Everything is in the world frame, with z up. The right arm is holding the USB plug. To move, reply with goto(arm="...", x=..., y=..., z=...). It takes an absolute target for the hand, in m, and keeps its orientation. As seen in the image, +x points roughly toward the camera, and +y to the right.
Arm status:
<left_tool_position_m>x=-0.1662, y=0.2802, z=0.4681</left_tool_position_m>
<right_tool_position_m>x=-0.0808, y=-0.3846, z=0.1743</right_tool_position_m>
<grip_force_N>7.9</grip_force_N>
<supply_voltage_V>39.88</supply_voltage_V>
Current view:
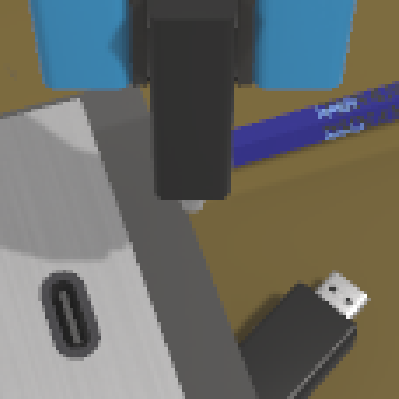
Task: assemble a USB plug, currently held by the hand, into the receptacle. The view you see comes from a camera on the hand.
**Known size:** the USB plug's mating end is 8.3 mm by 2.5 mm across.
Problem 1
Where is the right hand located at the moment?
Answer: x=-0.0808, y=-0.3846, z=0.1743
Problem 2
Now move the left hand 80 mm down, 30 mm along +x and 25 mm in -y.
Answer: goto(arm="left", x=-0.1362, y=0.2552, z=0.3881)
